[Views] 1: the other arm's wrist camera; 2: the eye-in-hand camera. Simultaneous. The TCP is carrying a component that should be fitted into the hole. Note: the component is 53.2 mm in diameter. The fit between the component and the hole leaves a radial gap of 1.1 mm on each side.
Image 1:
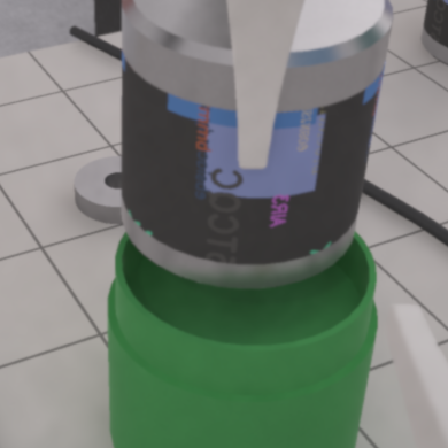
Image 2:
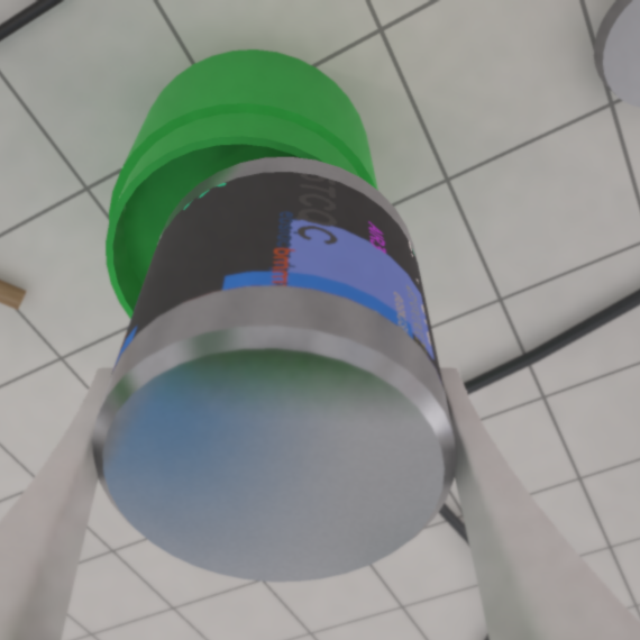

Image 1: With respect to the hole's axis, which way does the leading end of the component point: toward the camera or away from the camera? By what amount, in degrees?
1° away
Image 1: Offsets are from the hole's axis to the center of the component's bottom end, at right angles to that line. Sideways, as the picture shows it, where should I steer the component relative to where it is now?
Further right
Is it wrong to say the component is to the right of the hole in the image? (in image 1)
Yes
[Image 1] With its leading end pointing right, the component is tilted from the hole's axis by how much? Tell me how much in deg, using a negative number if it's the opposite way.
-1
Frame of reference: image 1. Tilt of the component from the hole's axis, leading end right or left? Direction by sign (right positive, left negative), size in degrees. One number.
-1
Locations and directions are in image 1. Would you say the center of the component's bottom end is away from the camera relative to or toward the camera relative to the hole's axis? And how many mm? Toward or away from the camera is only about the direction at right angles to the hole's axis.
9.1 mm away
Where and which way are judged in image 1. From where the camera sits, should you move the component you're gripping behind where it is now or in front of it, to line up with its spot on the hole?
In front
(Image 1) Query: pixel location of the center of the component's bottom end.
(236, 218)
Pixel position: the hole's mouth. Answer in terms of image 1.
(244, 261)
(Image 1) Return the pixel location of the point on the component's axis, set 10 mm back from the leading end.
(240, 183)
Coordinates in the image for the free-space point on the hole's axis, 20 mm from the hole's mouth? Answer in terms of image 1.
(250, 188)
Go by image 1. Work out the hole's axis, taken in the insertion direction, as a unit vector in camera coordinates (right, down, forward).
[0.01, 0.80, 0.61]
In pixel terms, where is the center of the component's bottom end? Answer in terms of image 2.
(286, 273)
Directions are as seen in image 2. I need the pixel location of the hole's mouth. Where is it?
(243, 267)
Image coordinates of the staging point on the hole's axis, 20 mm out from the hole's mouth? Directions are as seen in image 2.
(236, 322)
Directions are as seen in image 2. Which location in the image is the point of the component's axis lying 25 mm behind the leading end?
(281, 349)
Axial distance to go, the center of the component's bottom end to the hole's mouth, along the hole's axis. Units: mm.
5.1 mm
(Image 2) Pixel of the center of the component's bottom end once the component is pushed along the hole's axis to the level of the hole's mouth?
(286, 261)
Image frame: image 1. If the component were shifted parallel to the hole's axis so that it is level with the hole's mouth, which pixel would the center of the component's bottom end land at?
(235, 236)
